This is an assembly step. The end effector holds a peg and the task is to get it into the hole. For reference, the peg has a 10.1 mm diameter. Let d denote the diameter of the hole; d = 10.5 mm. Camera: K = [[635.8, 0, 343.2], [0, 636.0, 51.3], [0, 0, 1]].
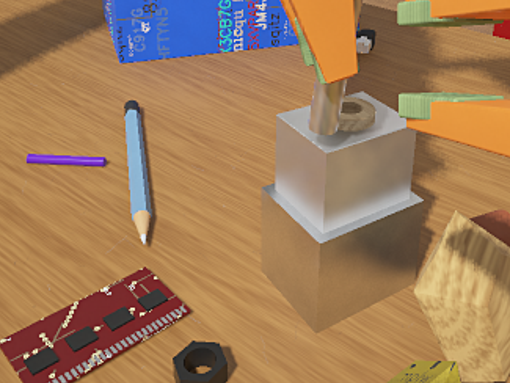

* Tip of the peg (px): [322, 126]
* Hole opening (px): [349, 107]
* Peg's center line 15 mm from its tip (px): [329, 88]
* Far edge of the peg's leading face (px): [323, 118]
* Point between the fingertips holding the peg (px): [331, 67]
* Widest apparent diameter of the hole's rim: 28 px
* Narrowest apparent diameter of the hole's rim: 12 px
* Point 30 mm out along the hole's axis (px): [353, 32]
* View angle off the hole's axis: 64°
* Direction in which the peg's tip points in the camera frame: [-0.17, 0.88, 0.44]
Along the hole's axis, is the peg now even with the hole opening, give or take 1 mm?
No
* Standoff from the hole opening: 4.4 mm
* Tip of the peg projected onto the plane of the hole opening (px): [322, 138]
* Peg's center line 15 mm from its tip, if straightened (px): [324, 85]
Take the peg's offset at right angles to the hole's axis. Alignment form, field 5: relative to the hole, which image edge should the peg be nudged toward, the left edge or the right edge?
Right edge
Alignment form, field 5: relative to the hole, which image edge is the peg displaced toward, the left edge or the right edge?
Left edge
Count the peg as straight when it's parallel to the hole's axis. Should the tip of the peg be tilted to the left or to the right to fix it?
The tip should be tilted to the right.
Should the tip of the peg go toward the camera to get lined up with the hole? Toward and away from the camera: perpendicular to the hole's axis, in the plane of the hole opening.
No
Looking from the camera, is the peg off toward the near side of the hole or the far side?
Near side
